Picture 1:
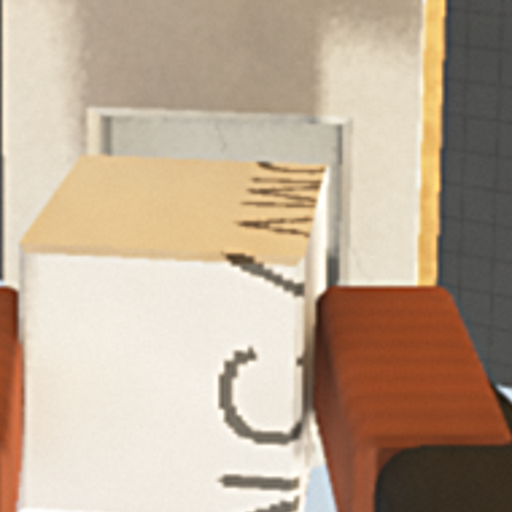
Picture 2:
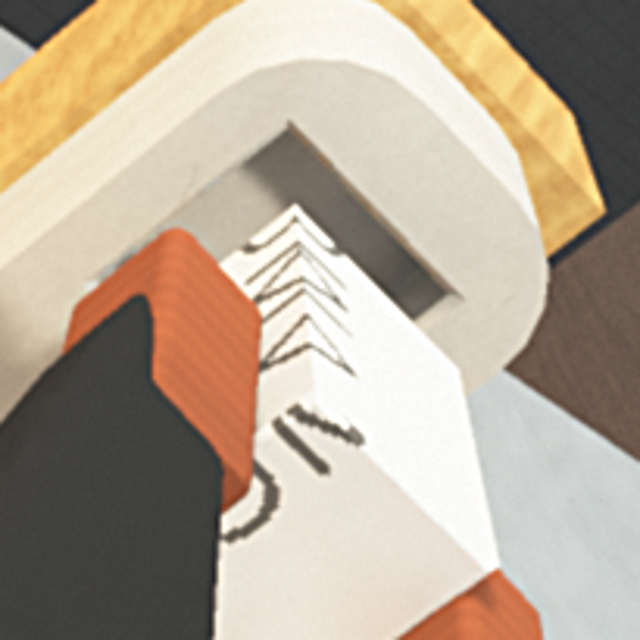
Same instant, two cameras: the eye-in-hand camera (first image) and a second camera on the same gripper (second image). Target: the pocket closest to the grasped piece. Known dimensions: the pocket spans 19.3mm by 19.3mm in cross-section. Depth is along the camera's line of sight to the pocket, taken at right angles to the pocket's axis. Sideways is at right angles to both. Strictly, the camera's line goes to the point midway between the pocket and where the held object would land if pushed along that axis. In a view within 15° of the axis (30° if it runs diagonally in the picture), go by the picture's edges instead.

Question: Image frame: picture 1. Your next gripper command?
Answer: It's lined up and straight, so slide it straight in.
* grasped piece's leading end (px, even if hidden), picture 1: (202, 276)
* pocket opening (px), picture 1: (217, 240)
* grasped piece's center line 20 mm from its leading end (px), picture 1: (167, 365)
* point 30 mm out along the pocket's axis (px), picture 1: (167, 365)
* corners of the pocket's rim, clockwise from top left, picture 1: (97, 117), (341, 126), (336, 364), (96, 350)
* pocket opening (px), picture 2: (274, 292)
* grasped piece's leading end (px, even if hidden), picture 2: (281, 359)
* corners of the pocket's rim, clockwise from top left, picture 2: (96, 285), (287, 132), (450, 299), (262, 443)
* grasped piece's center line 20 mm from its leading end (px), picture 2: (296, 520)
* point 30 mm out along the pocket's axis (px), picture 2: (295, 524)
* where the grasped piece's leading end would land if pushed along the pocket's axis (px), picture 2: (275, 292)
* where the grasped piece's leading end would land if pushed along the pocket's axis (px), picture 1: (216, 241)

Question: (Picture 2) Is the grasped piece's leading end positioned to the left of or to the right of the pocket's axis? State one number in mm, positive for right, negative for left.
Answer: 0
